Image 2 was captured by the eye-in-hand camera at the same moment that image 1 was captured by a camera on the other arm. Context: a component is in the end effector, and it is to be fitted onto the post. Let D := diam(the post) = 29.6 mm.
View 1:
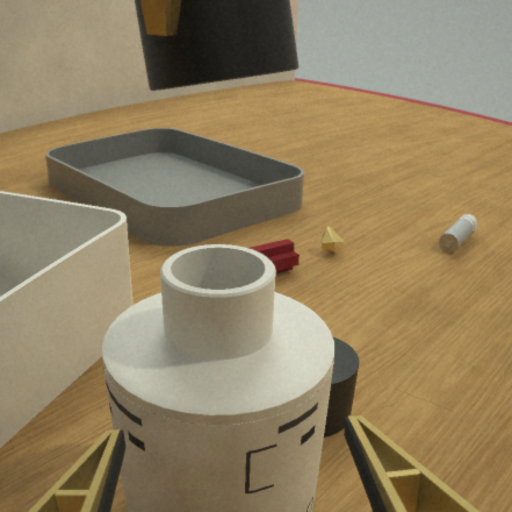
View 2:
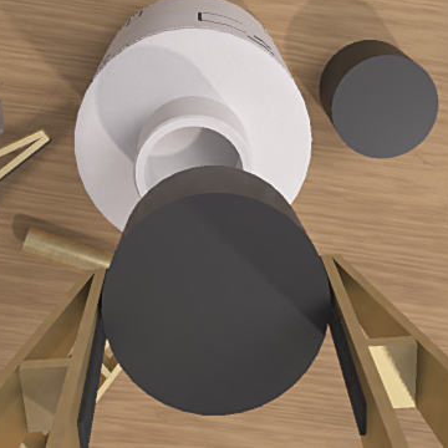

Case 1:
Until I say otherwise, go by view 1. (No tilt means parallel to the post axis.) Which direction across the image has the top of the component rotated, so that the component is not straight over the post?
Left
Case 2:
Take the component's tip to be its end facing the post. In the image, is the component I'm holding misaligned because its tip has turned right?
Yes
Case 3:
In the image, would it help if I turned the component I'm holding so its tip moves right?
No
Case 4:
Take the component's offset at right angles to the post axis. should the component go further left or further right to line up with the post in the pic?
further left
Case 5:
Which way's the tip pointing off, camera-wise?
Toward the camera.
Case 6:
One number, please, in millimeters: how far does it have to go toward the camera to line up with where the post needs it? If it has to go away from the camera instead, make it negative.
+3.3 mm
